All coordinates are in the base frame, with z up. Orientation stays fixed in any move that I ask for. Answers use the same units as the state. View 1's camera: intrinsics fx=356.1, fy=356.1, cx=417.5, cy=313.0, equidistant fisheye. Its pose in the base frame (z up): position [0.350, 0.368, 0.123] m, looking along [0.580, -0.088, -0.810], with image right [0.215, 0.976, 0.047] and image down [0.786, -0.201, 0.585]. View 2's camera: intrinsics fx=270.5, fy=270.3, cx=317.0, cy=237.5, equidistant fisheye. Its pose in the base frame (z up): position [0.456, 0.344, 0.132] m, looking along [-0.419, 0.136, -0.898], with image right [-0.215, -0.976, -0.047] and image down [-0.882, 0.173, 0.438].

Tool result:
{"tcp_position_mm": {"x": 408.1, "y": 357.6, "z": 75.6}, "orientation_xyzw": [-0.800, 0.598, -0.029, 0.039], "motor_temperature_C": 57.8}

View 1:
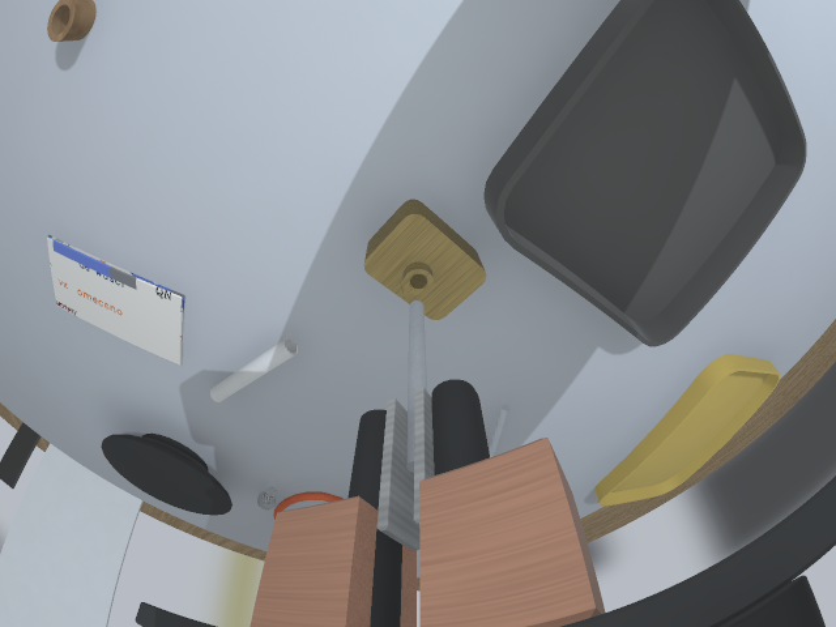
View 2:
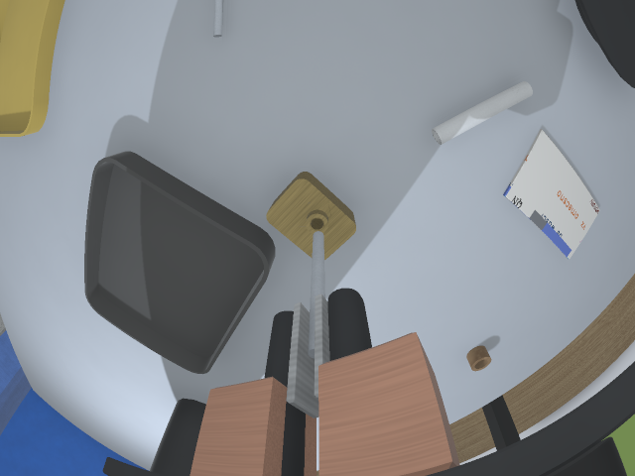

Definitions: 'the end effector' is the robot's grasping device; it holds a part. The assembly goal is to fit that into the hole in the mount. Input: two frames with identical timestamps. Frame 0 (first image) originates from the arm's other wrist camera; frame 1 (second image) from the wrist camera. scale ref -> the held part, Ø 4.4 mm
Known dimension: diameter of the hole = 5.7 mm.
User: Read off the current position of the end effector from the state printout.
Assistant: {"x": 408.1, "y": 357.6, "z": 75.6}

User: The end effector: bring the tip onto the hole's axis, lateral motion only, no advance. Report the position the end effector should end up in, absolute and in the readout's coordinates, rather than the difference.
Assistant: {"x": 407.8, "y": 358.9, "z": 75.6}
